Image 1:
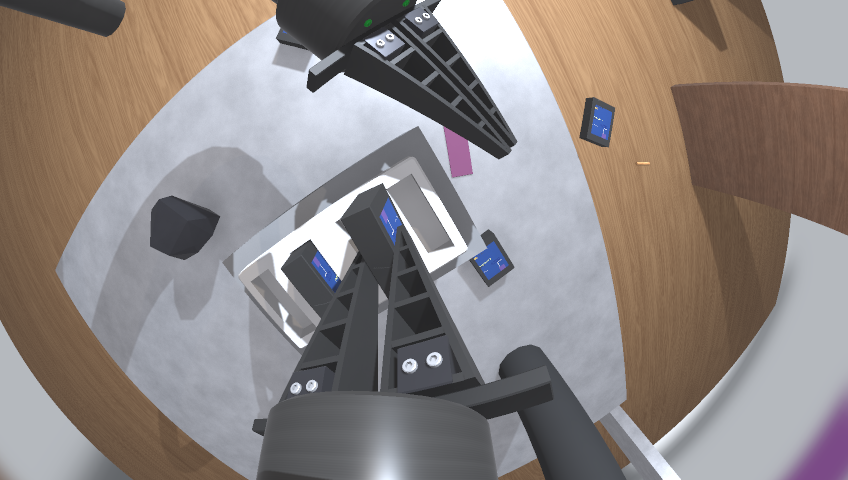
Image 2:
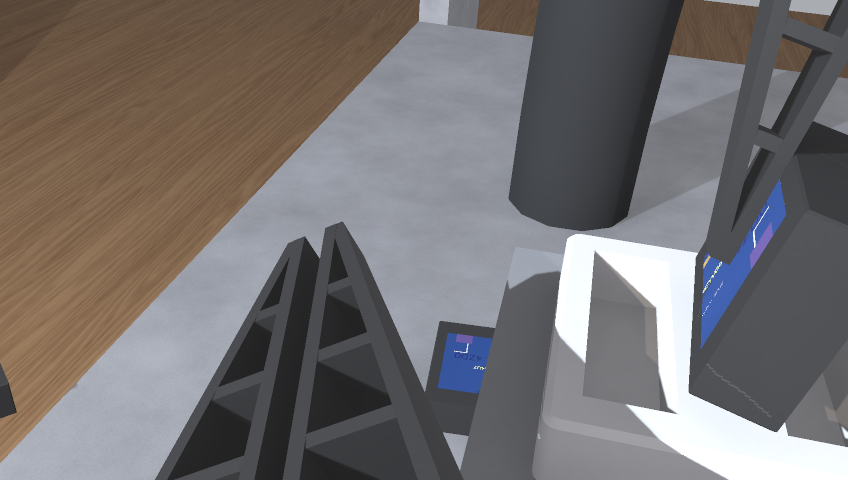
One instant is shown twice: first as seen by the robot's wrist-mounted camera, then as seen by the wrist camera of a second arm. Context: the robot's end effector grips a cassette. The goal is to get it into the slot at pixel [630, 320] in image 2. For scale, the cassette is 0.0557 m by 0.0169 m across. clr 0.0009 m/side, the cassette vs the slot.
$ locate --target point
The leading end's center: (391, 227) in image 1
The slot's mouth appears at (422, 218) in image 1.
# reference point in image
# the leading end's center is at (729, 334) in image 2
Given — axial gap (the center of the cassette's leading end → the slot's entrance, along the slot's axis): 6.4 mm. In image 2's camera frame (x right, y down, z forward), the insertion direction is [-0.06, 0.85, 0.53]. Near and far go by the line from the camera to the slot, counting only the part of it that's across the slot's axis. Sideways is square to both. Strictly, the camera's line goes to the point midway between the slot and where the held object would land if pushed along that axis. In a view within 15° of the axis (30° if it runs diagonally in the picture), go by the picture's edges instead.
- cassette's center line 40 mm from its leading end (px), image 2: (835, 171)
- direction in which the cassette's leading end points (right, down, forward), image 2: [-0.29, 0.80, 0.52]
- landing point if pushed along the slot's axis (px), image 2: (721, 357)
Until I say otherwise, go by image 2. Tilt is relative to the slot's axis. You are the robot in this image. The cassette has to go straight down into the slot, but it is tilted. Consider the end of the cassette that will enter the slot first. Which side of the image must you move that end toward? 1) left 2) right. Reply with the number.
2
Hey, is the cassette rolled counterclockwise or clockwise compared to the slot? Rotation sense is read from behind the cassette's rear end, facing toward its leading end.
clockwise
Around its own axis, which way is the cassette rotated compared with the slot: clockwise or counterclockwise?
clockwise
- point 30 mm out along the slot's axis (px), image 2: (659, 204)
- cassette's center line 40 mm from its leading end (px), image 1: (381, 259)
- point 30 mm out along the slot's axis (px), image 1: (429, 231)
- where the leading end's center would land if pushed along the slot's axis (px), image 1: (390, 224)
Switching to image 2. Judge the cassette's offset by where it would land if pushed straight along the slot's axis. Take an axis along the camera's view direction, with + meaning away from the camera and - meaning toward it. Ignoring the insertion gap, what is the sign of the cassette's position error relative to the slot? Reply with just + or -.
-
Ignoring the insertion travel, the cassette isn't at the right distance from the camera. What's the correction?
Move it farther from the camera.
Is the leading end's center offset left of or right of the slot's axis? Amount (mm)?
right, 20.4 mm
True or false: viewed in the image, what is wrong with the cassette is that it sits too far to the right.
True
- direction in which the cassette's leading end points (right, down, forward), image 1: [0.03, -0.44, 0.90]
